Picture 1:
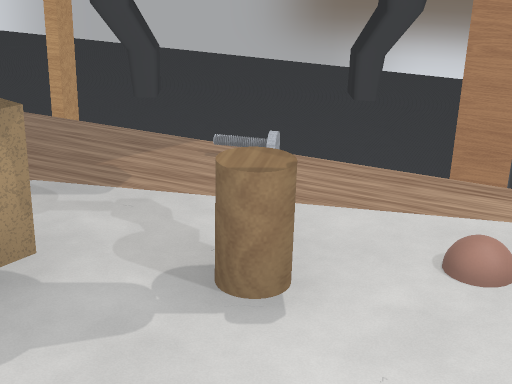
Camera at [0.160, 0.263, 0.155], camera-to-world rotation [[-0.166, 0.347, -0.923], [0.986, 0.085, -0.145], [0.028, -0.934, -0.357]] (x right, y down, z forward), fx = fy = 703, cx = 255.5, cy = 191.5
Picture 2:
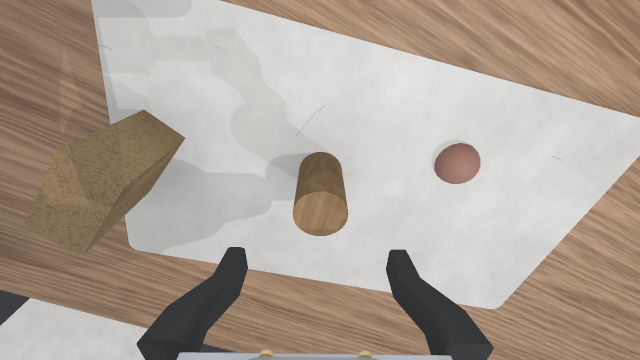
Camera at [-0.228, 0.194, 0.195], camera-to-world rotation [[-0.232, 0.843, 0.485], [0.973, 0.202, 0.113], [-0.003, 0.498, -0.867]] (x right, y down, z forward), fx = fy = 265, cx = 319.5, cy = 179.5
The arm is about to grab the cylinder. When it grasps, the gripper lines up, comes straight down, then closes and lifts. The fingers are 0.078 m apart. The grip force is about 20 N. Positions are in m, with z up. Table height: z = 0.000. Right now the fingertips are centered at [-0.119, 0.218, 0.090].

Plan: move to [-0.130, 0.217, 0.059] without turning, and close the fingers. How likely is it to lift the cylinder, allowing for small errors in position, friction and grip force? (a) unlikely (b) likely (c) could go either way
c

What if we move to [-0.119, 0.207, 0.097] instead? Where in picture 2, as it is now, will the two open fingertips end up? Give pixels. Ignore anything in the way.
[222, 266] and [371, 268]

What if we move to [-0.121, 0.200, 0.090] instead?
[213, 250] and [357, 252]

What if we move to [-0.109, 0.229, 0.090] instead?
[264, 273] and [399, 275]
